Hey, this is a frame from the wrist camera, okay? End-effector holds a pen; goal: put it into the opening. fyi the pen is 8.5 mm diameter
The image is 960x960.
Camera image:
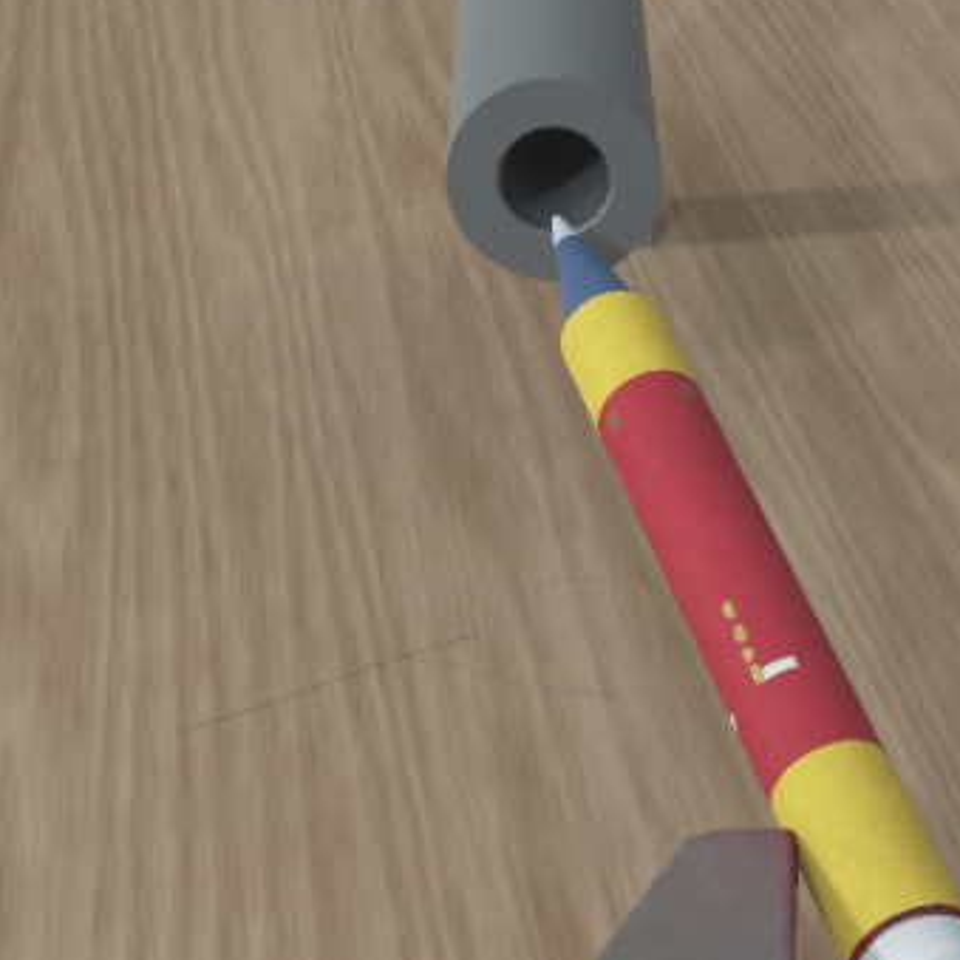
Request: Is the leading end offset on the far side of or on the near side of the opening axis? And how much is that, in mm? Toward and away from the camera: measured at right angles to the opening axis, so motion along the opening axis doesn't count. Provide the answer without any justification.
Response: far side, 1.1 mm
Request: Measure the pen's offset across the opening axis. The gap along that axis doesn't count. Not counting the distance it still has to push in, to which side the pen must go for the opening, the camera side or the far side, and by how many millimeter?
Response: To the camera side, 1.1 mm.
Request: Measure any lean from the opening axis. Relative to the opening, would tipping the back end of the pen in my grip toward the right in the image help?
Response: No
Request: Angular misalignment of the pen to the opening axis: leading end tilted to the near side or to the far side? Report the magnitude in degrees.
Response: near side, 12°
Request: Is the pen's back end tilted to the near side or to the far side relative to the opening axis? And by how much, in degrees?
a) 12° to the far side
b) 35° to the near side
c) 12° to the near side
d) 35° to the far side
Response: a
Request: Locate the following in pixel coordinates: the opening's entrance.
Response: (555, 182)
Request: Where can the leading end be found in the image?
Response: (556, 219)
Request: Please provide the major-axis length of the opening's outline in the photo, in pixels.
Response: 111 px
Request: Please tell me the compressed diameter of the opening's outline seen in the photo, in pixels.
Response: 103 px
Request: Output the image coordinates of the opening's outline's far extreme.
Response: (556, 233)
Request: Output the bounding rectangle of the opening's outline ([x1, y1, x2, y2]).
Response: [499, 129, 609, 233]
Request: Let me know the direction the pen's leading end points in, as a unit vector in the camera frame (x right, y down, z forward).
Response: [-0.35, -0.70, 0.62]
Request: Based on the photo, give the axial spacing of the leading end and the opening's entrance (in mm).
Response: 5.2 mm
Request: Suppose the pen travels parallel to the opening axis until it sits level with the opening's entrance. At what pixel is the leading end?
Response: (556, 194)
